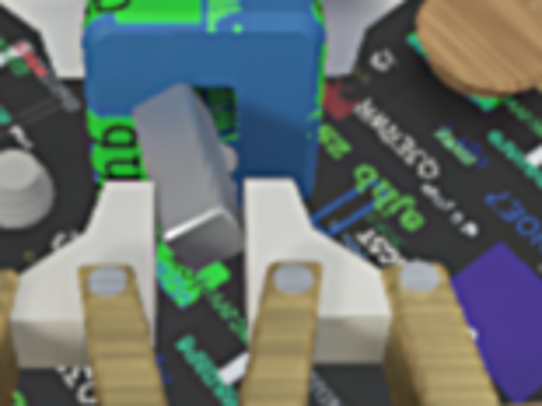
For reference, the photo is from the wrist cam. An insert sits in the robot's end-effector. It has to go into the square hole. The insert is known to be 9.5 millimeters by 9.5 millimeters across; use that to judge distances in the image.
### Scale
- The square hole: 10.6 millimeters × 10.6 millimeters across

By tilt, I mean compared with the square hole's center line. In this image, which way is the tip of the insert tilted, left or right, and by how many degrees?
Left, 11 degrees
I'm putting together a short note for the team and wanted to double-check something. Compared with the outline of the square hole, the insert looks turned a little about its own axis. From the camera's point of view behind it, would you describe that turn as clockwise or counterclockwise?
Counterclockwise
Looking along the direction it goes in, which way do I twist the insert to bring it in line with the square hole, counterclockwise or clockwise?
Twist it 27° clockwise.
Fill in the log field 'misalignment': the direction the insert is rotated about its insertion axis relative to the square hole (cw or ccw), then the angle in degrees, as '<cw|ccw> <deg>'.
ccw 27
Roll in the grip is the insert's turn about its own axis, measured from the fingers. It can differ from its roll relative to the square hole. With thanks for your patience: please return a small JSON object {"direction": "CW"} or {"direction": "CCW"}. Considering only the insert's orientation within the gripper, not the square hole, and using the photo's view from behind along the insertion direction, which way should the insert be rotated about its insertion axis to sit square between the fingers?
{"direction": "CW"}
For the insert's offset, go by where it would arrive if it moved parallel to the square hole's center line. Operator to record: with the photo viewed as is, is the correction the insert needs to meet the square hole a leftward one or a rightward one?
Rightward
